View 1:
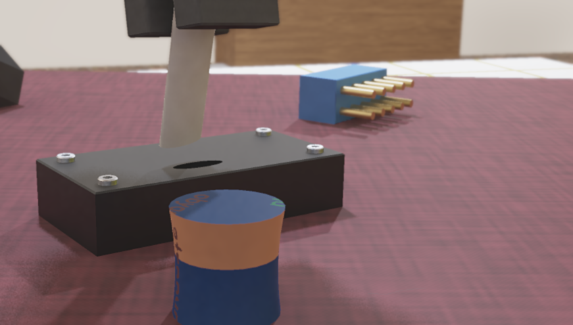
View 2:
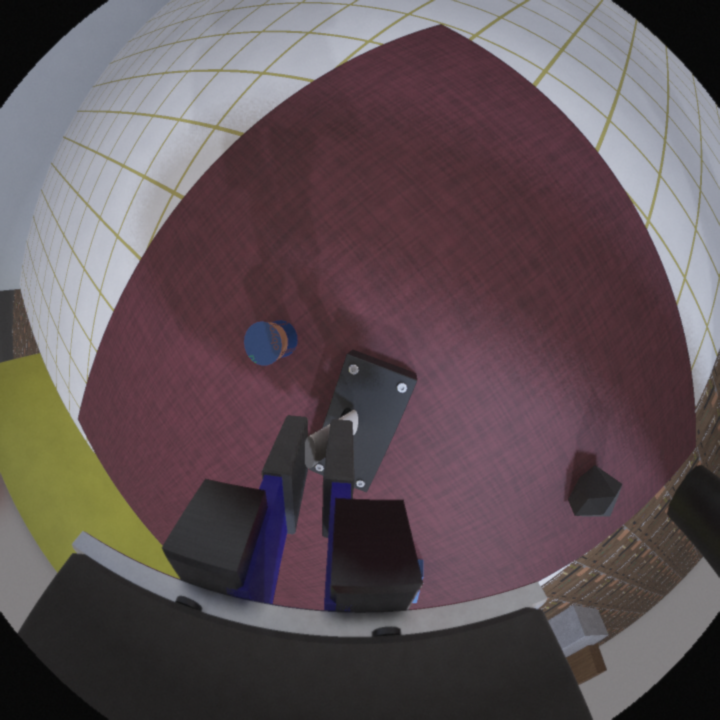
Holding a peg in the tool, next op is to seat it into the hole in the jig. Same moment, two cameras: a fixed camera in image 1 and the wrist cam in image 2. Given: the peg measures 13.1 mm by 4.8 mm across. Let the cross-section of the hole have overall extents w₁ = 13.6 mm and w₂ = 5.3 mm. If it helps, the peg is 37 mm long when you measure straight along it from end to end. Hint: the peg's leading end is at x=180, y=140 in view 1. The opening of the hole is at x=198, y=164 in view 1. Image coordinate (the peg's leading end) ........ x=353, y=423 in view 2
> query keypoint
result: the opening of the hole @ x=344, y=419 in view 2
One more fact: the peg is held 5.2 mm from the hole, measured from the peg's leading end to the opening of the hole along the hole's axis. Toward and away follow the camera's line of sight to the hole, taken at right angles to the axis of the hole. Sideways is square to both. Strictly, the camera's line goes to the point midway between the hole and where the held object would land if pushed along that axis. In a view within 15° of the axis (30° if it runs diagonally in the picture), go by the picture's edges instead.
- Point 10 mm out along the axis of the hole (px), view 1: x=198, y=124
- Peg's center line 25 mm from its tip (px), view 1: x=192, y=43
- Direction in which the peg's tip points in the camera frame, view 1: [-0.16, 0.88, 0.44]
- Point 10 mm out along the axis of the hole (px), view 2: x=340, y=427
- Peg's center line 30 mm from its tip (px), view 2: x=320, y=445
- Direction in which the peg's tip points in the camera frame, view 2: [0.39, -0.08, 0.92]
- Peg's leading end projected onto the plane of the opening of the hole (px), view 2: x=355, y=418
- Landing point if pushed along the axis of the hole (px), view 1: x=180, y=161
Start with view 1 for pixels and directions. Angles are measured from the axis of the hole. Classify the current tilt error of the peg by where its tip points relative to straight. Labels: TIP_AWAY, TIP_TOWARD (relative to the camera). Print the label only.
TIP_AWAY
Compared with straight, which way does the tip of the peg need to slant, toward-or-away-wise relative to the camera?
Toward the camera
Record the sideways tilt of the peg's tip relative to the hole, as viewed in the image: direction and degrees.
Left, 7°
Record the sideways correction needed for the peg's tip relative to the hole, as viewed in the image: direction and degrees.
Right, 7°
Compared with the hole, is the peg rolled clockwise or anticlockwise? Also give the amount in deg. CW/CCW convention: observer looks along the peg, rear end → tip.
Anticlockwise, 14°
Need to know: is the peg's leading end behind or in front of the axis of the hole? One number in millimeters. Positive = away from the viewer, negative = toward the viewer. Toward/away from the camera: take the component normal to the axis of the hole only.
3
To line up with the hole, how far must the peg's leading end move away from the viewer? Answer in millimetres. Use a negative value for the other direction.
-3
